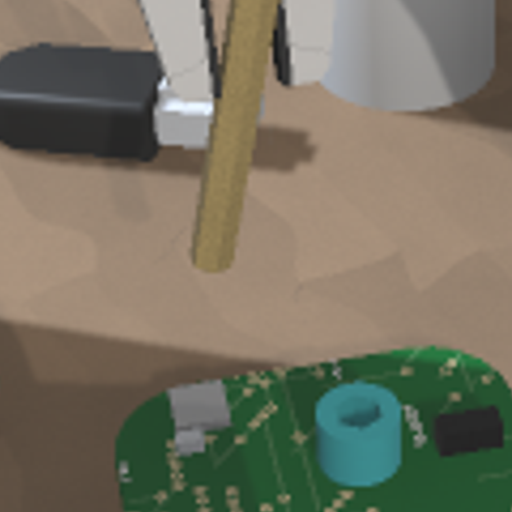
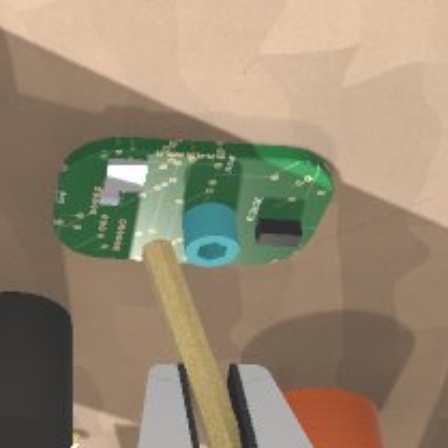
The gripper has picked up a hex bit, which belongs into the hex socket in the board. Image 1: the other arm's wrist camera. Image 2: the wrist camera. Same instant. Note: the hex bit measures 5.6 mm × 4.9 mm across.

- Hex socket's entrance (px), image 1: [358, 411]
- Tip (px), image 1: [210, 262]
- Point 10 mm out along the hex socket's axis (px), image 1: [356, 350]
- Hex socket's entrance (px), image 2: [211, 251]
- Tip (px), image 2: [155, 247]
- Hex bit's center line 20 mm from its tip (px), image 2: [190, 344]
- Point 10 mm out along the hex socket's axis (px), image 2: [215, 295]
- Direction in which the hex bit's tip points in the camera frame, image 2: [-0.21, -0.82, 0.54]
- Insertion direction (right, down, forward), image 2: [0.02, -0.85, 0.52]
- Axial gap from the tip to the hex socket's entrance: 12.4 mm
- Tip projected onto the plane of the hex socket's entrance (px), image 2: [152, 189]
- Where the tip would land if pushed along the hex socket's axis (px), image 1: [218, 337]

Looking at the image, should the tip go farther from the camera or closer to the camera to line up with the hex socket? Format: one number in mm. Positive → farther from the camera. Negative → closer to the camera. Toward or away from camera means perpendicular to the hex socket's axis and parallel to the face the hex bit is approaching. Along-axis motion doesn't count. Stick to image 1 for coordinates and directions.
-15.7

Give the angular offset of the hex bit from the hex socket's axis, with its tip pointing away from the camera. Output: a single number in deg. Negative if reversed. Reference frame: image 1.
-4

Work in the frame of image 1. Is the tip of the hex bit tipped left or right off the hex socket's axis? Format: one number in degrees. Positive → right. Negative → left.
-13
